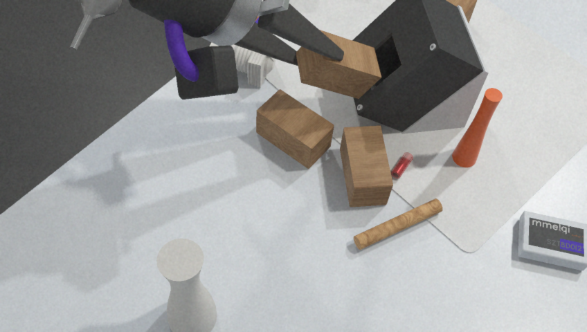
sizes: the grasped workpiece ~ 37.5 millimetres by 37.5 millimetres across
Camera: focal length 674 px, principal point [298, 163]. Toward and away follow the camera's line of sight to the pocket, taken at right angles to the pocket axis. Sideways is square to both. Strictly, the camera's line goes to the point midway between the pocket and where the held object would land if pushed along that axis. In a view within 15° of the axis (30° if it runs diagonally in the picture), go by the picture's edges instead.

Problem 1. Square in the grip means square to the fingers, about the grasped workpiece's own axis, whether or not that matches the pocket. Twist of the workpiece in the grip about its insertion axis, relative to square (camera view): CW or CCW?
CCW
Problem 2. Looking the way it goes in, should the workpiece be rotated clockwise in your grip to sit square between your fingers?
Yes
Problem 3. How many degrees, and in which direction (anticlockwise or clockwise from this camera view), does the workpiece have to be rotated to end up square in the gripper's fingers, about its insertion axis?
29°, clockwise
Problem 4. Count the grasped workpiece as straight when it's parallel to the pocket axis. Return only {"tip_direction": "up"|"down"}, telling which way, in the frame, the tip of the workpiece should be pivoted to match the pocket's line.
{"tip_direction": "down"}
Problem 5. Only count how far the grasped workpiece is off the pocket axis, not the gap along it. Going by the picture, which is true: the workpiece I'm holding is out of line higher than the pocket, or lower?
lower
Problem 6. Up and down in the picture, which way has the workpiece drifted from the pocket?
Down
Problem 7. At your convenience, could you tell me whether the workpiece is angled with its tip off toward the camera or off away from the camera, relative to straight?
Toward
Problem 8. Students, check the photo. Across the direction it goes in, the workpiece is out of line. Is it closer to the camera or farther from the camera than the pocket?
Farther
